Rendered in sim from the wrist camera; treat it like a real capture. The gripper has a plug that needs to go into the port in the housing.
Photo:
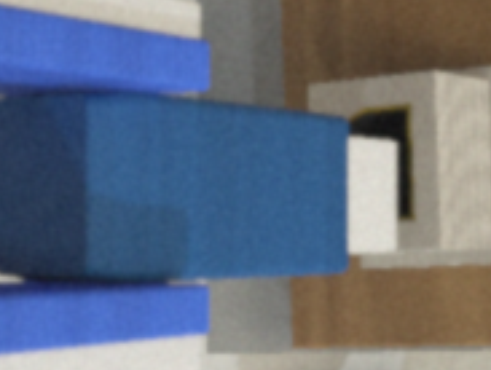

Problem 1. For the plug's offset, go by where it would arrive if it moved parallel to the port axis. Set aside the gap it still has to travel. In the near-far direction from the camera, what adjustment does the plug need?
Move it farther from the camera.

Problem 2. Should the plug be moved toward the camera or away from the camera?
away from the camera

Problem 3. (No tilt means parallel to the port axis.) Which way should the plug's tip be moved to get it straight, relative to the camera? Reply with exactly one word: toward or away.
toward

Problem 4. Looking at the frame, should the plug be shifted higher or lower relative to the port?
Higher

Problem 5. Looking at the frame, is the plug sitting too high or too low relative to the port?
Too low

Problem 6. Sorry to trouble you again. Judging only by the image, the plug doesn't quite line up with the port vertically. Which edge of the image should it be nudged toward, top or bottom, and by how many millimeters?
Top, 4.3 mm
